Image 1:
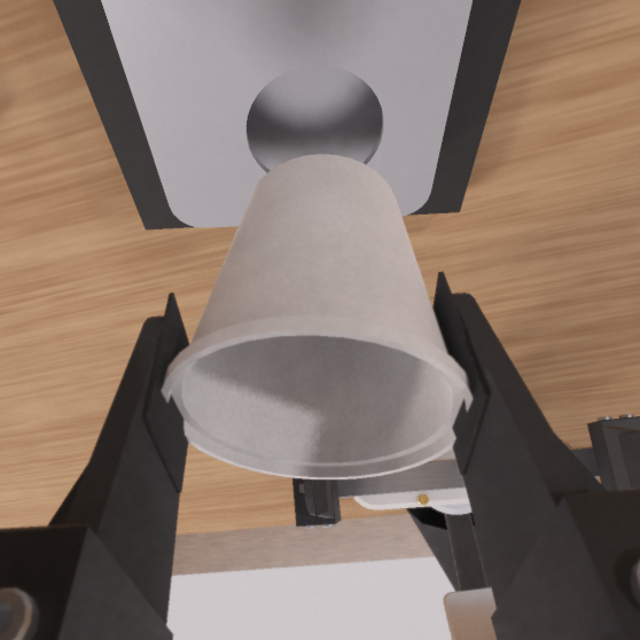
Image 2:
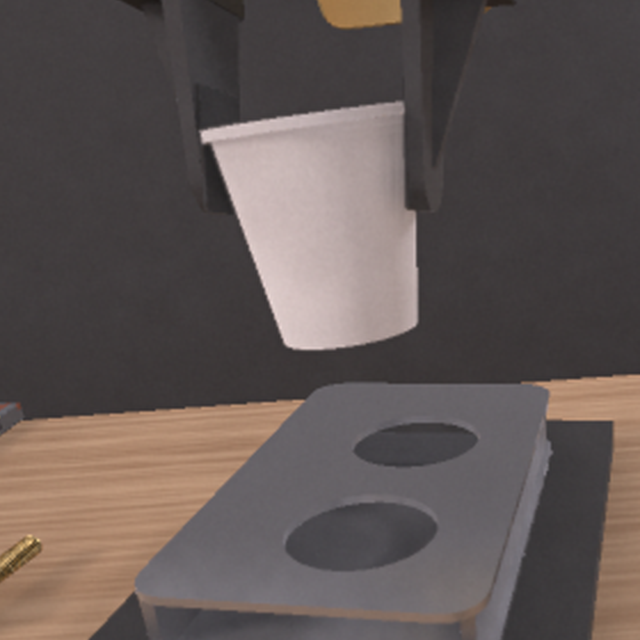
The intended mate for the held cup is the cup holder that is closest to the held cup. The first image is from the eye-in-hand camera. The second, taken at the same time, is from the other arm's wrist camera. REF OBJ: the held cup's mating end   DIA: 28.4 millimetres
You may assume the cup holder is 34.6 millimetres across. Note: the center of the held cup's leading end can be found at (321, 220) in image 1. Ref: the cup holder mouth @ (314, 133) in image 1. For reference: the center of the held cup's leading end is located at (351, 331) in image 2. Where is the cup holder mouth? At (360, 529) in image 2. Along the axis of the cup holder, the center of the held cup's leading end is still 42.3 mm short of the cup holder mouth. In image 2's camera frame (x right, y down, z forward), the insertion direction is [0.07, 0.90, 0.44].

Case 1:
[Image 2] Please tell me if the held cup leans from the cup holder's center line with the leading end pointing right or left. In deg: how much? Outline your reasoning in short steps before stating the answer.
Leading end at (351, 331)
30 mm back along its center line: (324, 183)
If it were straight, that would be at (332, 184)
The difference has a component of 8.1 px left
At about 5.06 px/mm, that's 8.1 / 5.06 = 1.6 mm
Its back end leans asin(1.6 / 30) = 3° that way, so its leading end points right
Answer: 3 degrees right

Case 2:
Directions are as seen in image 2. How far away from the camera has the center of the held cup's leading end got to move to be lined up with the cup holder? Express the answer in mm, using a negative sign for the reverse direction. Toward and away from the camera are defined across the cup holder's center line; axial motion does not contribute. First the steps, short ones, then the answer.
Image 2: leading end at (351, 331), cup holder at (360, 529)
Image 1: leading end at (321, 220), cup holder at (314, 133)
Let g be the gap along the axis, d the offset away from image 2's camera, and s the offset to the right in image 2
s ≈ 3.4 mm
In image 2 it looks 42.0 mm out along the axis: 0.88 g + 0.48 d = 42.0
In image 1 it looks 15.4 mm out along the axis: 0.57 g - 0.78 d - 0.25 s = 15.4
Solving: g = 42.2 mm, d = 10.0 mm
Answer: -10.0

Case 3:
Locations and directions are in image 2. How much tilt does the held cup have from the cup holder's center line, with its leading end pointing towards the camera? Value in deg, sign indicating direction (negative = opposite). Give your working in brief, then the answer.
If it were straight, the held cup would be seen about 74° from end-on
It's seen about 79° from end-on
Its back end leans 79 - 74 = 5° farther from the camera, so its leading end points closer to the camera
Answer: 5

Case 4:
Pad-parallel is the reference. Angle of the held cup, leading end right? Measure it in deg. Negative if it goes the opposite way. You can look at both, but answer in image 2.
6

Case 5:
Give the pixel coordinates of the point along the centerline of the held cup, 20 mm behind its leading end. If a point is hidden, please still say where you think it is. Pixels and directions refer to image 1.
(318, 300)

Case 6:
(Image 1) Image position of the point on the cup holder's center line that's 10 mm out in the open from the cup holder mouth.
(316, 158)

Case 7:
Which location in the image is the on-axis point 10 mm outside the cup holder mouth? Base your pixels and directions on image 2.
(355, 489)

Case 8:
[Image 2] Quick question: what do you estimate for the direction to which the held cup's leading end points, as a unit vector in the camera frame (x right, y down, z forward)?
[0.13, 0.92, 0.37]

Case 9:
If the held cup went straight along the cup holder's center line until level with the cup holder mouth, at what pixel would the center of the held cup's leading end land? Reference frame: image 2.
(373, 507)

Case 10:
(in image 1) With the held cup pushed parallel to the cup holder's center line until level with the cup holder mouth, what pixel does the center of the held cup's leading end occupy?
(312, 93)
